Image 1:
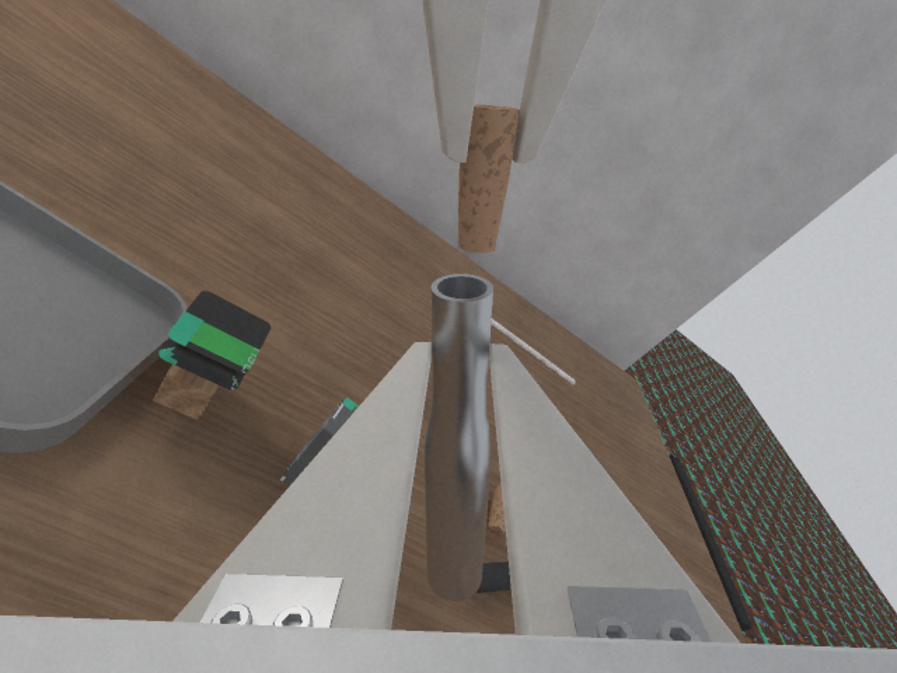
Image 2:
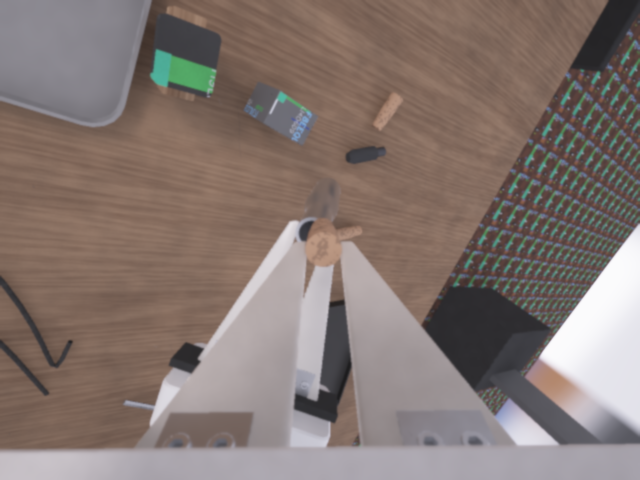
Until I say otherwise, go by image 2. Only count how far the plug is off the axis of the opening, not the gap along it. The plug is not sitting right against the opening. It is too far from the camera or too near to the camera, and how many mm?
Too near to the camera, by 7 mm.

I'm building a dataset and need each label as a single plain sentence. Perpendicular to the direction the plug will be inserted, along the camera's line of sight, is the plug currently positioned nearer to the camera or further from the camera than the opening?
It is positioned nearer to the camera.

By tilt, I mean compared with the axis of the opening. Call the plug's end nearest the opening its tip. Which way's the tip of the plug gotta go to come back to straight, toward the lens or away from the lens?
Toward

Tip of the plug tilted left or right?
Left

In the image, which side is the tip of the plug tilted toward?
Left

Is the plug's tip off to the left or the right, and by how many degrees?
The left, 4°

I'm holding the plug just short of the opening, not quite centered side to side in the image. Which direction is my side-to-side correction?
Leftward.
